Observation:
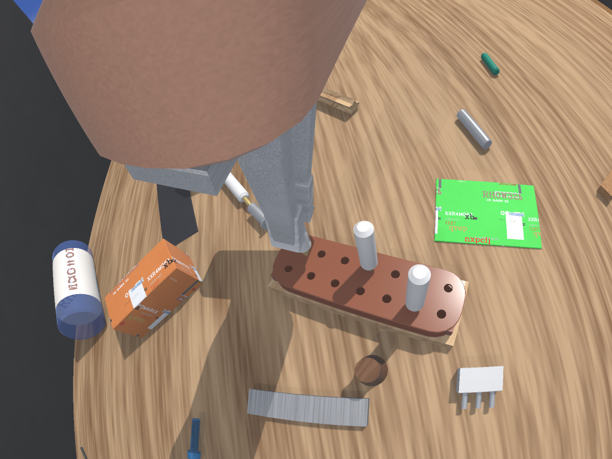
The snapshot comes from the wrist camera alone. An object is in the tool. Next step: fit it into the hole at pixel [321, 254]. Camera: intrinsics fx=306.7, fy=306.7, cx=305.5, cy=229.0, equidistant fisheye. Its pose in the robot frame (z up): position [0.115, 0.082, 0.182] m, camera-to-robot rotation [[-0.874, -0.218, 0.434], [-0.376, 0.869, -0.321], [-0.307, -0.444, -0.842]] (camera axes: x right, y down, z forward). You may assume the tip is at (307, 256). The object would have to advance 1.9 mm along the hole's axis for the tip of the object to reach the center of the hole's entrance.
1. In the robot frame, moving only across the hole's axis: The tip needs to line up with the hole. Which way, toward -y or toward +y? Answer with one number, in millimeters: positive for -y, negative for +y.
+5
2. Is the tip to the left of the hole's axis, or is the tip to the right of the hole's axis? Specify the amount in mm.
9 mm left
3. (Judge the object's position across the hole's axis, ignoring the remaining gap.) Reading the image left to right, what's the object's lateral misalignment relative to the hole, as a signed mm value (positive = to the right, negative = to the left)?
-9 mm
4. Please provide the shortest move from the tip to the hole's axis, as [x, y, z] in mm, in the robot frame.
[-7.2, -4.8, -0.7]
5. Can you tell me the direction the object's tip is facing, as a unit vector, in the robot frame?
[0.09, 0.11, -0.99]
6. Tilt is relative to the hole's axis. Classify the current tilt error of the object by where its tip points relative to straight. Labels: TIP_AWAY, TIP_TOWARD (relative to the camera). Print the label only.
TIP_AWAY
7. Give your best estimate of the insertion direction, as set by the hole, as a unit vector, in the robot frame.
[0.00, 0.15, -0.99]
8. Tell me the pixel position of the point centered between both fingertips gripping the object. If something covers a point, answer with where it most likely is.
(292, 228)
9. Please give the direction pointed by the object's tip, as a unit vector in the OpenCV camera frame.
[0.18, 0.51, 0.84]
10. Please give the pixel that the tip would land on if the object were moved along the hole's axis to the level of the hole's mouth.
(307, 257)
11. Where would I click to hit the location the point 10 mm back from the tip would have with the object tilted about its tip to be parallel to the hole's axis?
(303, 247)
